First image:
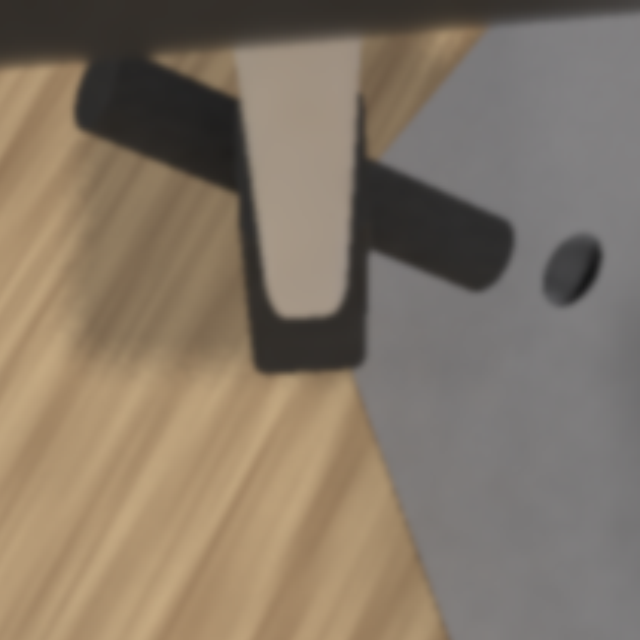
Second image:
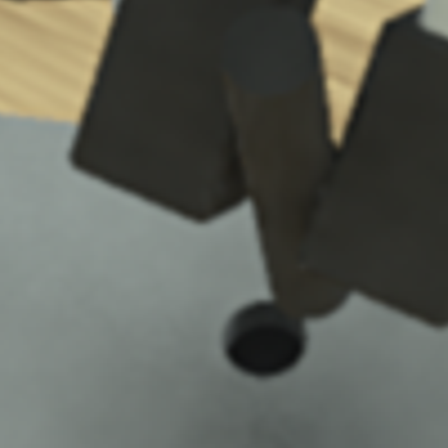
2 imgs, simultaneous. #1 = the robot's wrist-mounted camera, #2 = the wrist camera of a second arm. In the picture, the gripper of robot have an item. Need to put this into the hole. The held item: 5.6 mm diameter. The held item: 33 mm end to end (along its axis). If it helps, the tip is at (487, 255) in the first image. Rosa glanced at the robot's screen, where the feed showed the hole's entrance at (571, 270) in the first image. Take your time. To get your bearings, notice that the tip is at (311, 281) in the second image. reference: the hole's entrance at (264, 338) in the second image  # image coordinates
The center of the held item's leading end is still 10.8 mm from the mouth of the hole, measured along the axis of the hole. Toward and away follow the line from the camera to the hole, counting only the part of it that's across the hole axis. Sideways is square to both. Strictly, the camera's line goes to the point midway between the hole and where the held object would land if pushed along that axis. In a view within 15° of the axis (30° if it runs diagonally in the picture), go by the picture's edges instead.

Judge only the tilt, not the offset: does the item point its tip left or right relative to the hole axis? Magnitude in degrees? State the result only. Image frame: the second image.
Right, 3 deg

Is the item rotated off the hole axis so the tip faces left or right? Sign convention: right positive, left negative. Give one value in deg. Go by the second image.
3
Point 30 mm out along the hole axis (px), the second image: (245, 132)

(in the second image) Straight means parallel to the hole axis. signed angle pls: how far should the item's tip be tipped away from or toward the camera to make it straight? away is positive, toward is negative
-3°
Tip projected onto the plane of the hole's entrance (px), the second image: (314, 348)
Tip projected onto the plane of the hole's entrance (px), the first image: (585, 302)
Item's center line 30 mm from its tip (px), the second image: (275, 75)

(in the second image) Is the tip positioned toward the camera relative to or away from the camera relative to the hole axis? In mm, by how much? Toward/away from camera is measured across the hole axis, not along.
Toward, 1 mm

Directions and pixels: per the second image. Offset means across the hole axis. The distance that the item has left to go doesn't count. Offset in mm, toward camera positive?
1 mm
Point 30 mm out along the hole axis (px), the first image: (275, 121)
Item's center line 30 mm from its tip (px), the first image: (137, 104)
